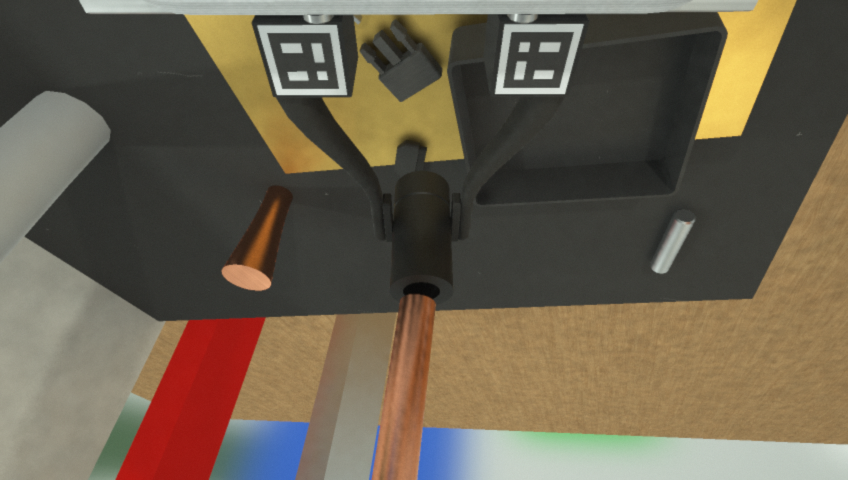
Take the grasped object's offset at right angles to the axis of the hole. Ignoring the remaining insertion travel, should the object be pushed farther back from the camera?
No.

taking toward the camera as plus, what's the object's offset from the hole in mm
-1.3 mm

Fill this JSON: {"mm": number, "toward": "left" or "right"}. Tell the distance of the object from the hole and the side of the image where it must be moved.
{"mm": 0.9, "toward": "right"}

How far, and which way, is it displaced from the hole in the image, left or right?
0.9 mm left

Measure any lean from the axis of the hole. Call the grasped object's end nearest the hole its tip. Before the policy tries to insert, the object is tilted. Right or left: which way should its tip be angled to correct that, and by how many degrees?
Left, 6 degrees

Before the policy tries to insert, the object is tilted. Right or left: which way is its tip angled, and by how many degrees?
Right, 6 degrees
